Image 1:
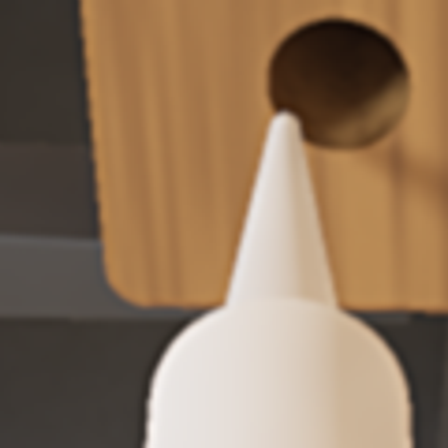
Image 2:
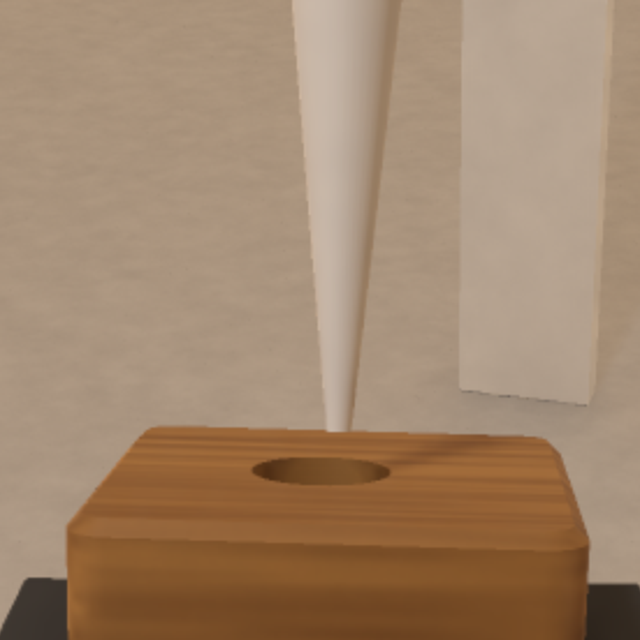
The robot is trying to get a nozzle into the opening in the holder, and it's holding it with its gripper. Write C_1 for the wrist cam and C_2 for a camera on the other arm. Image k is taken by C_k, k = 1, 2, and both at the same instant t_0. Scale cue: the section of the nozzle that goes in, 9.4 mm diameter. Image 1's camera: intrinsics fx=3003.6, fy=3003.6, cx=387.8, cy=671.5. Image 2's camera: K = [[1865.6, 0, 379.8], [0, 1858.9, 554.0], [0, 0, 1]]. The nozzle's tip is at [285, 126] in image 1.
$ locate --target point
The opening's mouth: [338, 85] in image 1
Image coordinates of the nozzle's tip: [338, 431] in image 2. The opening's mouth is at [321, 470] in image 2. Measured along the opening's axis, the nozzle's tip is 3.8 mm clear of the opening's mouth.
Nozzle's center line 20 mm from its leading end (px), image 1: [282, 258]
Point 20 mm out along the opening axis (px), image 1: [313, 214]
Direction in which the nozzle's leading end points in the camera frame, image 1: [-0.02, -0.59, 0.81]
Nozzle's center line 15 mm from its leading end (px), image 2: [342, 226]
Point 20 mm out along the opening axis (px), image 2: [325, 207]
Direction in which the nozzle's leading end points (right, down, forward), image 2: [-0.02, 0.99, 0.16]
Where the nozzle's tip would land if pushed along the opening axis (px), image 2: [337, 481]
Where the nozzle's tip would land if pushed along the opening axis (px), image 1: [290, 102]
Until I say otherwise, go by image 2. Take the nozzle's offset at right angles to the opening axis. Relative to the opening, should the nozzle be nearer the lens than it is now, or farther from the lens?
Farther
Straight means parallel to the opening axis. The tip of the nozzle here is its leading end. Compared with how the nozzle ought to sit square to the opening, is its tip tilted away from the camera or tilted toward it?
Toward it
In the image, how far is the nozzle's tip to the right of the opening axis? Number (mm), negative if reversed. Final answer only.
1.3
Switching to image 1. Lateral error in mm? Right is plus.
-3.2 mm
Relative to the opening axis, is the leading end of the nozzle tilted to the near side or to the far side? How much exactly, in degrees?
2 degrees to the far side
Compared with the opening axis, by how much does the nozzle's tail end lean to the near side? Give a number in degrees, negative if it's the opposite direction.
2
